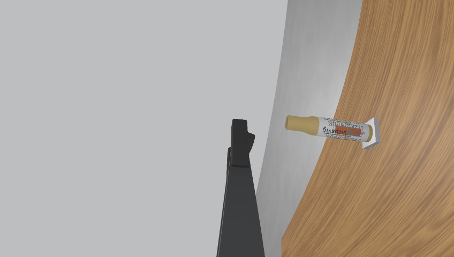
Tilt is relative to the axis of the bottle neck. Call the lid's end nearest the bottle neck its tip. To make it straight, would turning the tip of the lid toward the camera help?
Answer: Yes

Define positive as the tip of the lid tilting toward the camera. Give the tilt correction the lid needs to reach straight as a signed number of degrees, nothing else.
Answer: 5.9

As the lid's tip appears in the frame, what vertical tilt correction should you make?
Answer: Tip tilted up

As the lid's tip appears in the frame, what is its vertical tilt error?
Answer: Tip tilted down

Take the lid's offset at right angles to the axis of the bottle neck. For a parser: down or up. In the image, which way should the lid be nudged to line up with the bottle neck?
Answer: up

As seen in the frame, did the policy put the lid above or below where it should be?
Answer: Below

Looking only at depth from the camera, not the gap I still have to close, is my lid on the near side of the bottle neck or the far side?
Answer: It's on the near side.

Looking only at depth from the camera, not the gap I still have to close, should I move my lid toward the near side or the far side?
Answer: Toward the far side.

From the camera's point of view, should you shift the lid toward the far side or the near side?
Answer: The far side
